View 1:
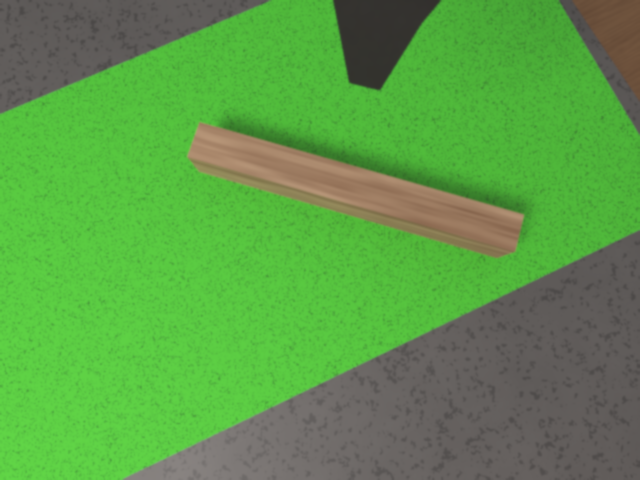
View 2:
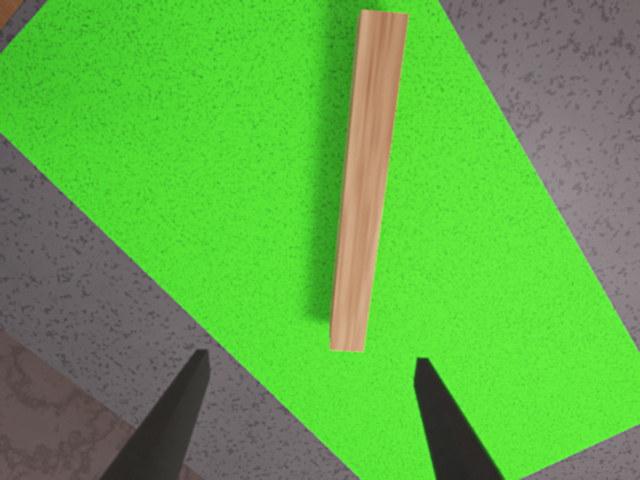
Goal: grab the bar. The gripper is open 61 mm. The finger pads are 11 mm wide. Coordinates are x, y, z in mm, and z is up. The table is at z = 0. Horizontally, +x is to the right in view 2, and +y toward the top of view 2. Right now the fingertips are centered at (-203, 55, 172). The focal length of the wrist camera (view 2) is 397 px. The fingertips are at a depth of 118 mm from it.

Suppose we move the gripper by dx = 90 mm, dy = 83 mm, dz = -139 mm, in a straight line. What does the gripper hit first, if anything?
Nothing
